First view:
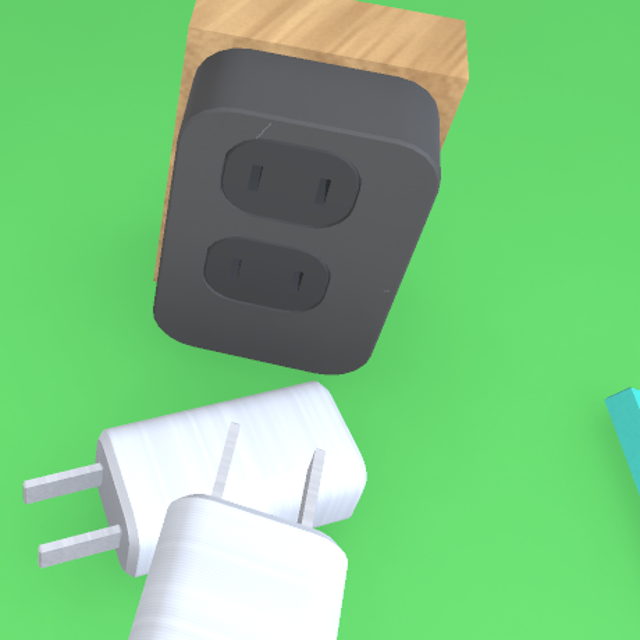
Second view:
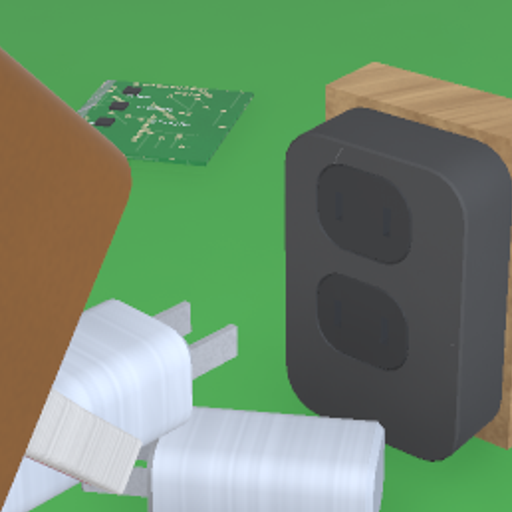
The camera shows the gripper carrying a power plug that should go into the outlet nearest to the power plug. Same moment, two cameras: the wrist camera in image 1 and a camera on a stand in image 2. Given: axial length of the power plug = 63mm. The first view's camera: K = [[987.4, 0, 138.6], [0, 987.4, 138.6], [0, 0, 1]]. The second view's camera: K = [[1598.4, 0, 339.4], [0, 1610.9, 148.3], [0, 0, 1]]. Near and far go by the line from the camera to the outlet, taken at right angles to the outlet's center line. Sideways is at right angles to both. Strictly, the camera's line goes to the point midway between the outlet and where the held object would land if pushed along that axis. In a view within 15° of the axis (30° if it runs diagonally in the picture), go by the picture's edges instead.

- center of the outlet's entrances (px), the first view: (288, 185)
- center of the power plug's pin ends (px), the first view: (274, 446)
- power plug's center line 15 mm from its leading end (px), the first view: (253, 539)
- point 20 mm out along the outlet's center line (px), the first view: (277, 265)
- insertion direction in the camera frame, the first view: [0.20, -0.65, 0.73]
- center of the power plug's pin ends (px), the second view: (212, 327)
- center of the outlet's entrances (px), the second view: (362, 214)
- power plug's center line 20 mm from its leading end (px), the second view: (133, 367)
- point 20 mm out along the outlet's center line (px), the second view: (306, 248)
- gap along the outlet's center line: 53 mm
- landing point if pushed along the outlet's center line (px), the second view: (374, 226)
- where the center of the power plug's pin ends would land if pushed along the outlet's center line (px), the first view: (304, 195)
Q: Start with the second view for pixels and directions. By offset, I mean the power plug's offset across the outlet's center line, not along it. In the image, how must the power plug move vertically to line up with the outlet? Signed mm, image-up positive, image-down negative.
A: +3 mm
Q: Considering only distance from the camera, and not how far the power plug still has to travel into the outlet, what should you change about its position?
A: Move it farther from the camera
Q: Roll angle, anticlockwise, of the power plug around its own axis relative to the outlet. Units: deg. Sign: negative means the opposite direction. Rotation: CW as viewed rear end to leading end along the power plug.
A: 0.0
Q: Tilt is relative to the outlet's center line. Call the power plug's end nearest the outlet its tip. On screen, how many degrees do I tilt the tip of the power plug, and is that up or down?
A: 3.8°, up
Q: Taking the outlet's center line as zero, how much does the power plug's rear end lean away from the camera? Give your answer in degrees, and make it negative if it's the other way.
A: 3.6
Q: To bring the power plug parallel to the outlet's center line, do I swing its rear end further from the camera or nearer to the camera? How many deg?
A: nearer, 3.6 deg
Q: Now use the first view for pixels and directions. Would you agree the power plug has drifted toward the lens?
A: No
